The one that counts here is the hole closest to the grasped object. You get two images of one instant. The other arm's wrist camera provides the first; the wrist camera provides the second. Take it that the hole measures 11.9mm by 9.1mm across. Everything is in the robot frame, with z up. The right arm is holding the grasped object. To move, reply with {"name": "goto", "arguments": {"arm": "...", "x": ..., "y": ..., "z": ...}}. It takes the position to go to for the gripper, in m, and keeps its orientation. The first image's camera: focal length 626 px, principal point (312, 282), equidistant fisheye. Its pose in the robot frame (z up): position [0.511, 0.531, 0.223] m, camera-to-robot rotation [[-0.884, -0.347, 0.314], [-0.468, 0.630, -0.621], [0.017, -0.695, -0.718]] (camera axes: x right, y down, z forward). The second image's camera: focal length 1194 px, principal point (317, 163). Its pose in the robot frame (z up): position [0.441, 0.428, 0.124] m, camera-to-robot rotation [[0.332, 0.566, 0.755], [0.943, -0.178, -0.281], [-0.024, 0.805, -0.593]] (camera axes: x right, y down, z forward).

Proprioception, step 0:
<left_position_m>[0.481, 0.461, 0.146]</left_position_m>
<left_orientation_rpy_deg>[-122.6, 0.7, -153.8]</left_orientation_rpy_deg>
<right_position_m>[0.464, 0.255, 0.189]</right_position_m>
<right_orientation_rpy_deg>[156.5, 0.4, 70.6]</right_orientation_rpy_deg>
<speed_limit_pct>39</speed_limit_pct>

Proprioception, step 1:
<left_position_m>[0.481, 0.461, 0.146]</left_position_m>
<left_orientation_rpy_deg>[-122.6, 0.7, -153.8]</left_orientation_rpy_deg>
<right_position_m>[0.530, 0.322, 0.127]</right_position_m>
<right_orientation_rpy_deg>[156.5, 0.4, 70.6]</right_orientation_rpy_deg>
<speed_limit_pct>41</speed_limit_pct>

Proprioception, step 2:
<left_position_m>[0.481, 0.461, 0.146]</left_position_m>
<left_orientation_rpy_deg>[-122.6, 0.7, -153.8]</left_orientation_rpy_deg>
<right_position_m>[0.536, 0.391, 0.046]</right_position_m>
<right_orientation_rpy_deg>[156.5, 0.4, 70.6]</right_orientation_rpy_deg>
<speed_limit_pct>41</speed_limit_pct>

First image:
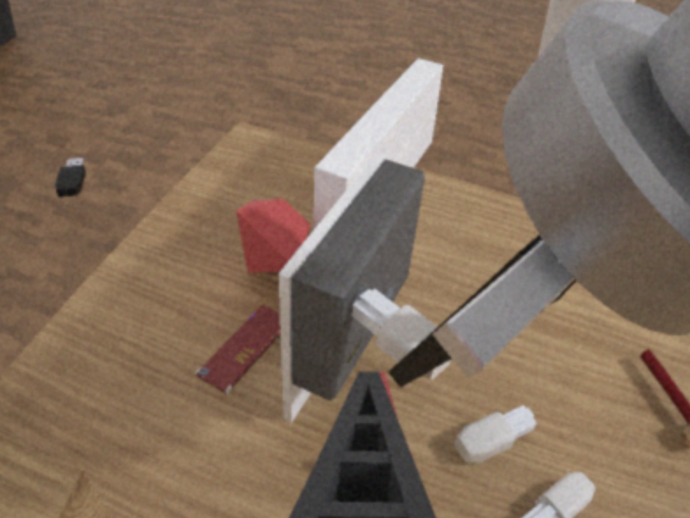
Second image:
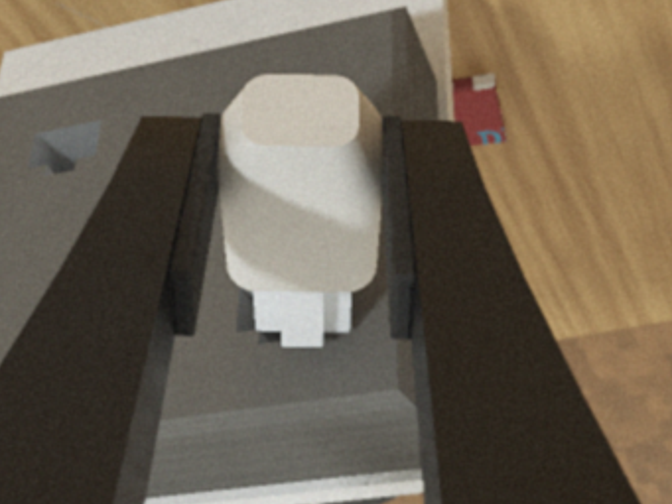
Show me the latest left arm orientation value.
[-122.6, 0.7, -153.8]
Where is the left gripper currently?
[0.481, 0.461, 0.146]
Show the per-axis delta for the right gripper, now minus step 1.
[0.006, 0.069, -0.081]
